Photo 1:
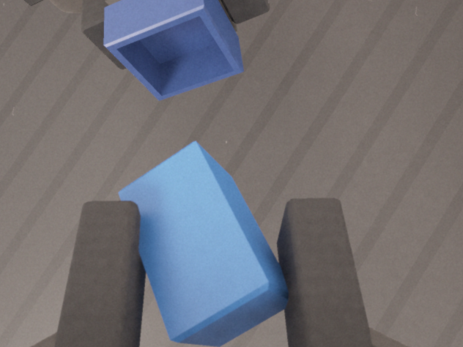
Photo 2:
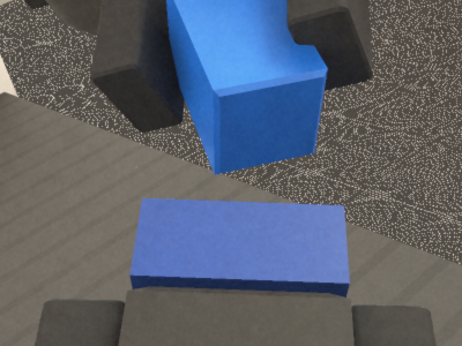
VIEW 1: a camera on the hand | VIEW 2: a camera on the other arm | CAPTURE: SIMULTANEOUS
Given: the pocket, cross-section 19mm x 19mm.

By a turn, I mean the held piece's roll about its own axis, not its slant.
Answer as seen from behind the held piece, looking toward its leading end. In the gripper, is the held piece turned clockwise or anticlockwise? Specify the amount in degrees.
anticlockwise, 26 degrees
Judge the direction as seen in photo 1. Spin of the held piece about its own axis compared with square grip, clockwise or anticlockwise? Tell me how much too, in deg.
anticlockwise, 26 degrees
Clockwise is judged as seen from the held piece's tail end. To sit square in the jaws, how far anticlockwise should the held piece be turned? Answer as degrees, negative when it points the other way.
-26
